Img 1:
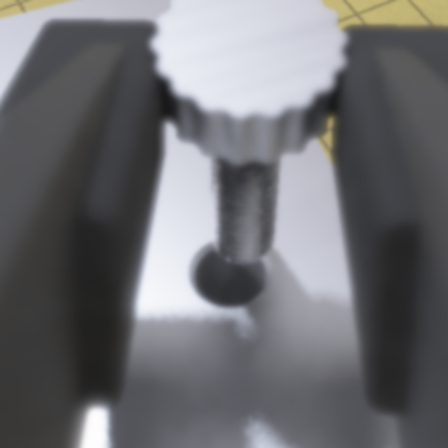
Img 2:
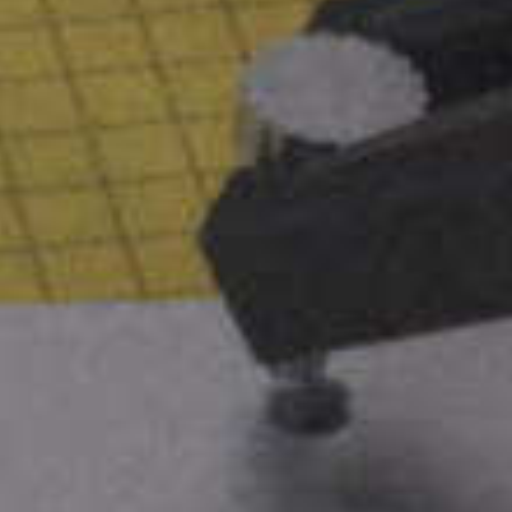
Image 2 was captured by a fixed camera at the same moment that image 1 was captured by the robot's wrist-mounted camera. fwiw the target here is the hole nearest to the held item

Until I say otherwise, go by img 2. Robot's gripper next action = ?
Swing the held item's upper end 3° left, pivoting on its lower end. Shift the held item 1.8 mm right and 1.6 mm toward the camera. Then slide it straight in.
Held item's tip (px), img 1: [243, 237]
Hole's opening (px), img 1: [230, 272]
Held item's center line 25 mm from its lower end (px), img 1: [249, 63]
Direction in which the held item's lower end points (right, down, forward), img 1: [-0.03, 0.63, 0.77]
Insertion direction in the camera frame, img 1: [-0.02, 0.67, 0.74]
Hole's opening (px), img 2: [308, 405]
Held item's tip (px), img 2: [289, 366]
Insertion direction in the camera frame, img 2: [0.02, 0.68, 0.73]
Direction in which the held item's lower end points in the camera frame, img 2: [-0.03, 0.67, 0.74]
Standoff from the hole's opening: 2.5 mm
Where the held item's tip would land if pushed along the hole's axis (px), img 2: [287, 391]
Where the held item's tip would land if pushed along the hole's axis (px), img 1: [242, 253]

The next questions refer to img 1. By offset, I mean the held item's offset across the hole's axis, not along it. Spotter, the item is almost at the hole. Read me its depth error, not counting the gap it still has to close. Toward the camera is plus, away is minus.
-2.1 mm

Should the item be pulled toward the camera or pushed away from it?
pulled
